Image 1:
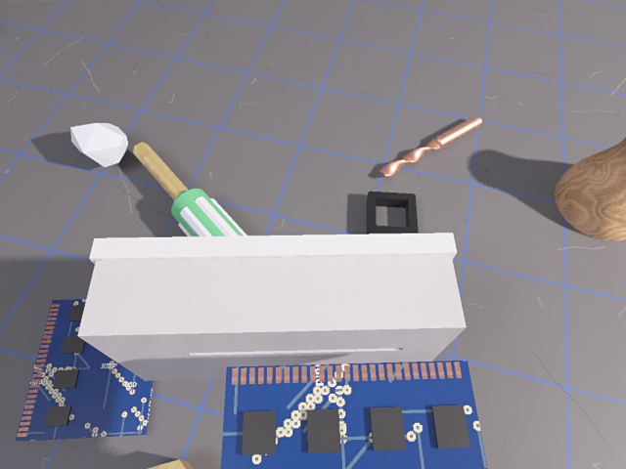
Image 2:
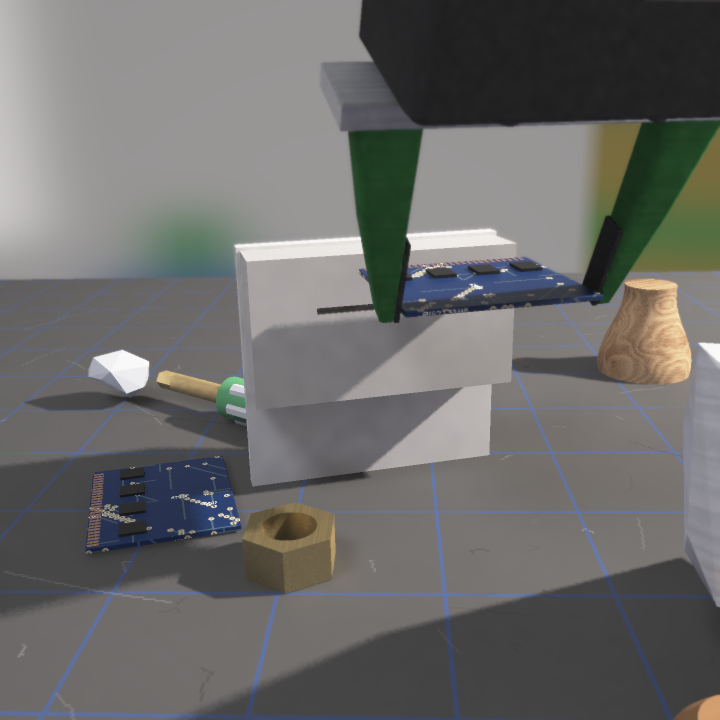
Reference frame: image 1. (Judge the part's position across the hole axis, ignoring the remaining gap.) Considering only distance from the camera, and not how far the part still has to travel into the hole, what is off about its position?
It is too close to the camera
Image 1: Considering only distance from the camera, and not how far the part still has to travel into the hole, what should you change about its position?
Move it farther from the camera
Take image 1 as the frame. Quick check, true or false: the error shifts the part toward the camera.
True
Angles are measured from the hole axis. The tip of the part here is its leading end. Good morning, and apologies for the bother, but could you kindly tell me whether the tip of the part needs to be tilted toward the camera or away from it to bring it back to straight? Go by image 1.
Away
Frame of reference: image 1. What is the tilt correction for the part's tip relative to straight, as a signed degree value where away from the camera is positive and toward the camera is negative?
+2.4°
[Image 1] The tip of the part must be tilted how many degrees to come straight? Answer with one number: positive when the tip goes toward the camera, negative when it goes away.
-2.4°
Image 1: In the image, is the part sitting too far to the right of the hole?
Yes
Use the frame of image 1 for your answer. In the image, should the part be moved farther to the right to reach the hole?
No
